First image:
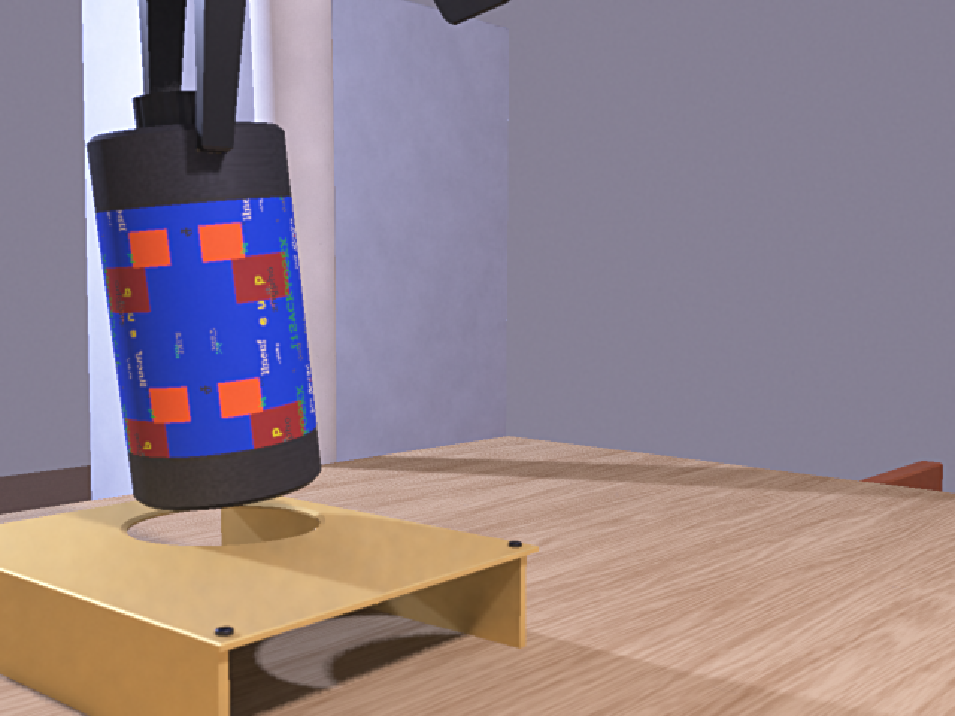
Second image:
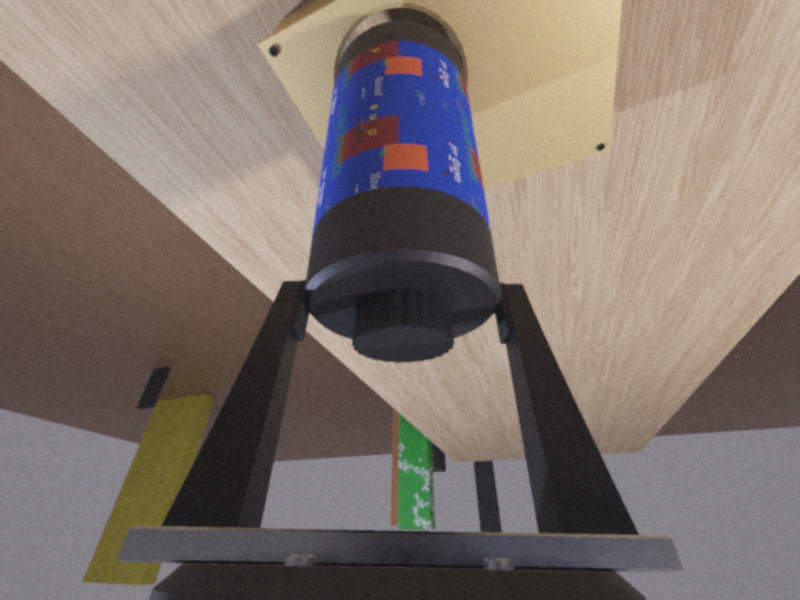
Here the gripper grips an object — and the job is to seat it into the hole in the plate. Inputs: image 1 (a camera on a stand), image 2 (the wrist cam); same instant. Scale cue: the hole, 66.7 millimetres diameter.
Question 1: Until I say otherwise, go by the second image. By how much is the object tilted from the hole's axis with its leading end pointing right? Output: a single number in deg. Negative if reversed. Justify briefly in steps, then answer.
Leading end at (400, 94)
50 mm back along its center line: (400, 162)
If it were straight, that would be at (398, 150)
The difference has a component of 2.4 px right
At about 2.32 px/mm, that's 2.4 / 2.32 = 1.0 mm
Its back end leans asin(1.0 / 50) = 1° that way, so its leading end points left
So: -1

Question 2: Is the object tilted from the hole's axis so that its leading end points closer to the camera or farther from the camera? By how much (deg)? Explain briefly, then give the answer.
Leading end at (400, 94)
50 mm back along its center line: (400, 162)
If it were straight, that would be at (398, 150)
The difference has a component of 12.1 px farther from the camera
At about 2.11 px/mm, that's 12.1 / 2.11 = 5.7 mm
Its back end leans asin(5.7 / 50) = 7° that way, so its leading end points closer to the camera
So: 7° closer

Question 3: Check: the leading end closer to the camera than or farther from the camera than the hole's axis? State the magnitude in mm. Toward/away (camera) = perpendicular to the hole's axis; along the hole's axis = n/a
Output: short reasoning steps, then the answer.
The second image: leading end at (400, 94), hole at (400, 86)
The first image: leading end at (229, 485), hole at (225, 522)
Let g be the gap along the axis, d the offset away from the second image's camera, and s the offset to the right in the second image
s ≈ -0.3 mm
In the second image it looks 3.3 mm out along the axis: 0.4 g + 0.92 d = 3.3
In the first image it looks 12.7 mm out along the axis: 0.98 g - 0.05 d - 0.21 s = 12.7
Solving: g = 12.8 mm, d = -2.0 mm
So: 2.0 mm closer
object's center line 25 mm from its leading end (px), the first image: (221, 416)
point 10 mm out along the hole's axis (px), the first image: (224, 494)
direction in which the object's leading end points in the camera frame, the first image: [0.09, 0.99, 0.14]
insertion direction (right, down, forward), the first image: [-0.01, 1.00, 0.07]
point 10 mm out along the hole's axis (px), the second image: (400, 95)
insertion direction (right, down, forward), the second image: [0.01, -0.82, 0.58]
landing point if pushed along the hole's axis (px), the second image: (400, 82)
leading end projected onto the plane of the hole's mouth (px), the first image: (230, 521)
